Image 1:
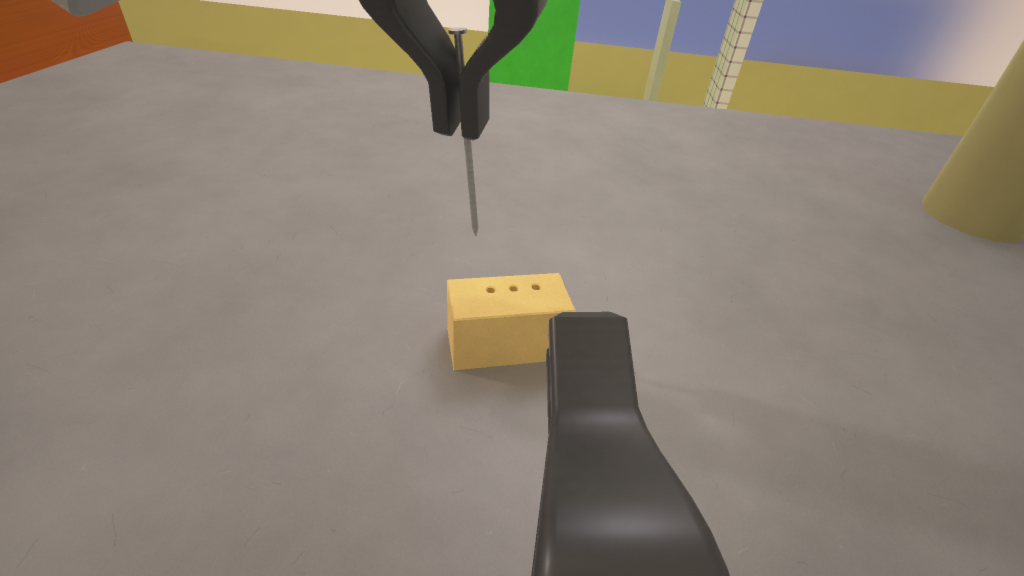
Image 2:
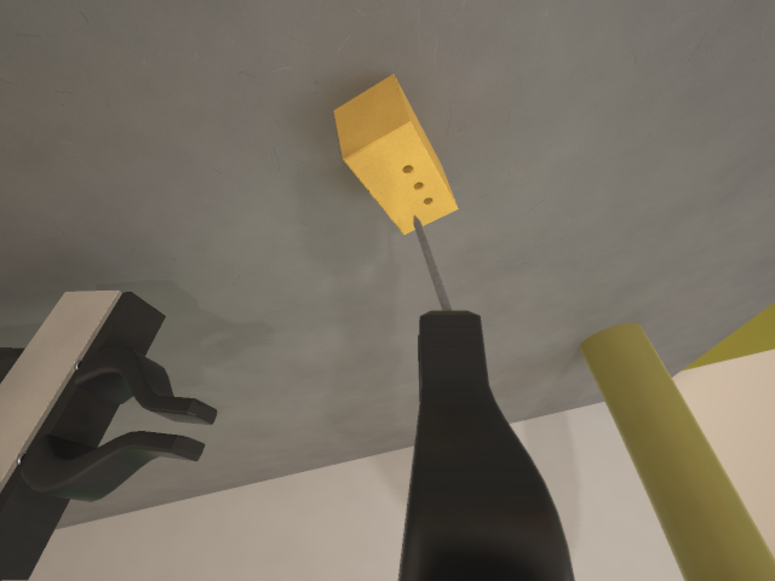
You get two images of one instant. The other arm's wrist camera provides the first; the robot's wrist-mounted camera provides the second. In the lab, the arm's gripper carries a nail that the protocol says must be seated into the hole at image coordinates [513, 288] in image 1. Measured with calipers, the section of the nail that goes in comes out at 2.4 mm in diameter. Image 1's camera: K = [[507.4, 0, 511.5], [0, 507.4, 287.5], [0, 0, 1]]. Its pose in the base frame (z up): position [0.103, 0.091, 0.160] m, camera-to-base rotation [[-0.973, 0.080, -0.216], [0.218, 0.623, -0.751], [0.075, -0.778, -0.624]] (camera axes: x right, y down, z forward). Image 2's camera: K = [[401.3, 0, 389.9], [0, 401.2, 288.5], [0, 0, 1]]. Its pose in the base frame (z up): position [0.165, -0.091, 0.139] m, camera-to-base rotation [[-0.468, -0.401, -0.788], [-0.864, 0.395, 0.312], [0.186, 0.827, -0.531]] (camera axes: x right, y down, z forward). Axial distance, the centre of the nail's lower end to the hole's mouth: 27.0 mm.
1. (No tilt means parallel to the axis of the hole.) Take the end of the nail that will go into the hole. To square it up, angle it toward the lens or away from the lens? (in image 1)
Away from the lens
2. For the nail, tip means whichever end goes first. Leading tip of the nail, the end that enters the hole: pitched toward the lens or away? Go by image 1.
Toward the lens
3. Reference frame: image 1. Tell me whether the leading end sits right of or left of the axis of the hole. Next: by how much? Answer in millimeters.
left, 16 mm
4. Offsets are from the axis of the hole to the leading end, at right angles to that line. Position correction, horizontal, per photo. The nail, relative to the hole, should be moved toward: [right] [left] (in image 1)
Right
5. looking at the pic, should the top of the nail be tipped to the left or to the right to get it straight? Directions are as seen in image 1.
right
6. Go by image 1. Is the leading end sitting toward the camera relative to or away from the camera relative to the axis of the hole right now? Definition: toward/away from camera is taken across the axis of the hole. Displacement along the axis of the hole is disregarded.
toward
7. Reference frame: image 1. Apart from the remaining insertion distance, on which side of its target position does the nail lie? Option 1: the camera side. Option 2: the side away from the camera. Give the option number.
1
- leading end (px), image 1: (475, 236)
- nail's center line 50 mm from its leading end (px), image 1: (463, 100)
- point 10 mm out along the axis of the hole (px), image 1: (515, 268)
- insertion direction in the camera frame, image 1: [-0.07, 0.78, 0.62]
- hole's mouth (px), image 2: (418, 186)
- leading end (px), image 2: (414, 215)
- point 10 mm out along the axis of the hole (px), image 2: (424, 205)
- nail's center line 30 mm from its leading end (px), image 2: (439, 289)
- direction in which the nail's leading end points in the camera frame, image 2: [-0.19, -0.76, 0.62]
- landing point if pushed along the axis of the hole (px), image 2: (397, 158)
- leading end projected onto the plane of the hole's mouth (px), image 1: (473, 292)
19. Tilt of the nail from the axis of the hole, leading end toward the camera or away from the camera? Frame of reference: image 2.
away
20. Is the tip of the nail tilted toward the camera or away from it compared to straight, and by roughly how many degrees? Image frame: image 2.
Away from the camera, 6°
